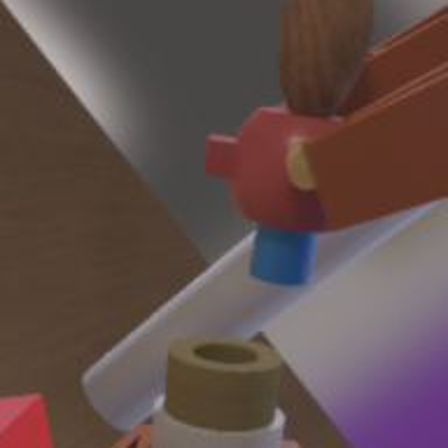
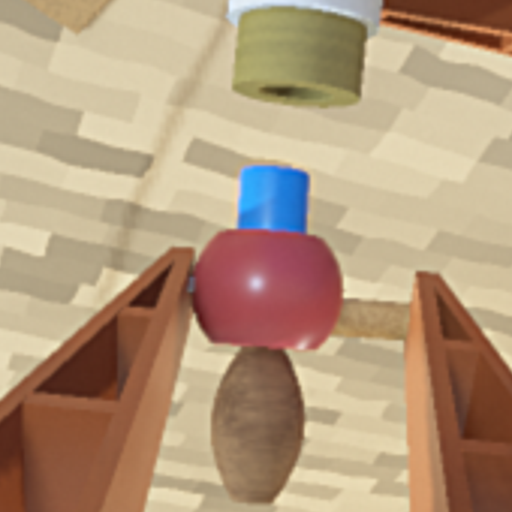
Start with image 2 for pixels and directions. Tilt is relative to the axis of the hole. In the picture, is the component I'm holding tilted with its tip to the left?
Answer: Yes
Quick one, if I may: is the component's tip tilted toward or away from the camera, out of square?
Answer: Away
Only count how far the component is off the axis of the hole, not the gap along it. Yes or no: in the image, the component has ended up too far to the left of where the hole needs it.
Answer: Yes
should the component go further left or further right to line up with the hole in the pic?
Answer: further right
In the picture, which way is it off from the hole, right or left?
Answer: left
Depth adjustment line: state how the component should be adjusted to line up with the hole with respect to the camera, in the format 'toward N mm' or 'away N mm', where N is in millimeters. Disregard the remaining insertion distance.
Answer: away 7.0 mm
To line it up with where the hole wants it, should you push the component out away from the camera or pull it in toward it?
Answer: Push out
